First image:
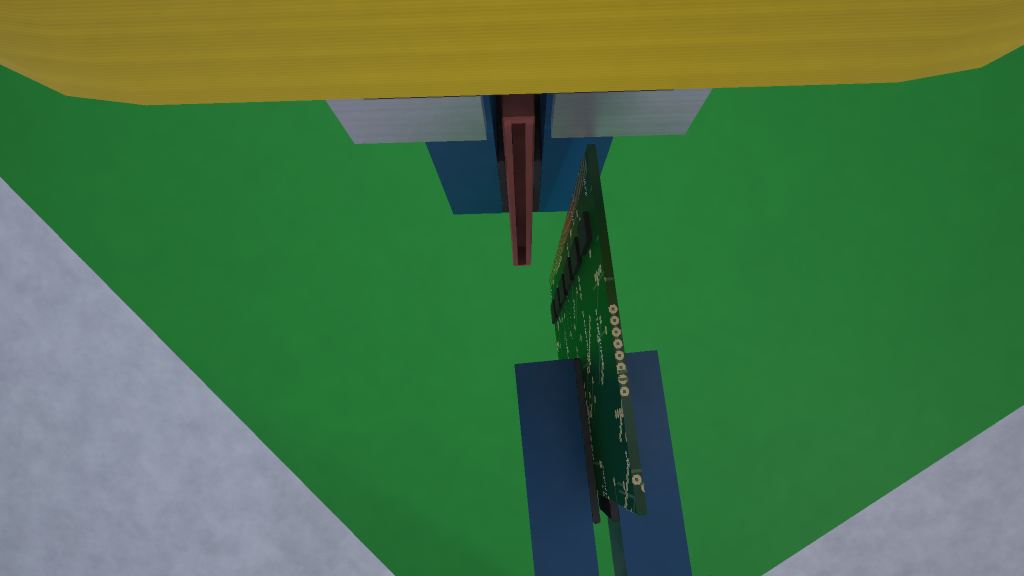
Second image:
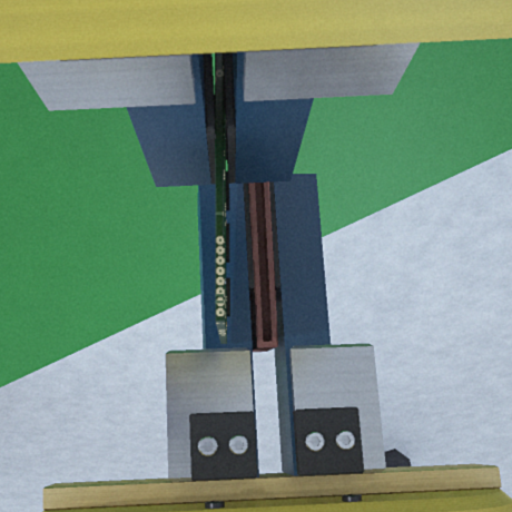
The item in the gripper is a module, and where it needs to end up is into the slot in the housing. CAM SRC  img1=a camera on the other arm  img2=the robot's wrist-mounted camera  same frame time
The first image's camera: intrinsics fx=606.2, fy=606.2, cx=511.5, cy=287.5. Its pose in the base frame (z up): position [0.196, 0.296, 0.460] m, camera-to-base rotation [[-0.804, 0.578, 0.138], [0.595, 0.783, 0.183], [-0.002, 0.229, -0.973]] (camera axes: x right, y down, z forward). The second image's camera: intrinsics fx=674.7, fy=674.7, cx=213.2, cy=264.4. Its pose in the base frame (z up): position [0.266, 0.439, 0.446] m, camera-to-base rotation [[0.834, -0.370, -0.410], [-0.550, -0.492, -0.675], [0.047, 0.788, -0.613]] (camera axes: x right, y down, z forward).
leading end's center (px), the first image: [565, 230]
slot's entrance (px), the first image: [520, 214]
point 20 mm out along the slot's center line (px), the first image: [522, 292]
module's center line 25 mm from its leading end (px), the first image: [577, 329]
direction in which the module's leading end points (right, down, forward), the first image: [-0.09, -0.97, 0.24]
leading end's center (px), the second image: [223, 185]
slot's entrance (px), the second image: [259, 185]
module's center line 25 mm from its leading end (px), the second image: [221, 154]
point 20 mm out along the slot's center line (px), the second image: [268, 162]
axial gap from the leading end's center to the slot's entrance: 5 mm
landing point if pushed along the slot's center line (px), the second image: [222, 190]
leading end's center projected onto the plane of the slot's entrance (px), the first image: [564, 211]

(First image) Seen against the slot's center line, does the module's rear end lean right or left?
right

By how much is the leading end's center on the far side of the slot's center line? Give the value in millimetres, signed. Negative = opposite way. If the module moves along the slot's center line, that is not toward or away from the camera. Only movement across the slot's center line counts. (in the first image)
-1

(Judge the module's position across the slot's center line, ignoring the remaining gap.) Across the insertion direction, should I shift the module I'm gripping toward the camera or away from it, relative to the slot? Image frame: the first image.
I should shift it away from the camera.

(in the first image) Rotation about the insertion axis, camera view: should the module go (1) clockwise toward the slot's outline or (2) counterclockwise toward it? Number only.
2

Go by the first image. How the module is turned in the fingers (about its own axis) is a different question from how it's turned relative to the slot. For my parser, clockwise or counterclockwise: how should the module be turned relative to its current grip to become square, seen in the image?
counterclockwise

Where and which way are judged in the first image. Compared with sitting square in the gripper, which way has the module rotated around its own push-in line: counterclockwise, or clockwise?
It has rotated clockwise, by 2.1 degrees.
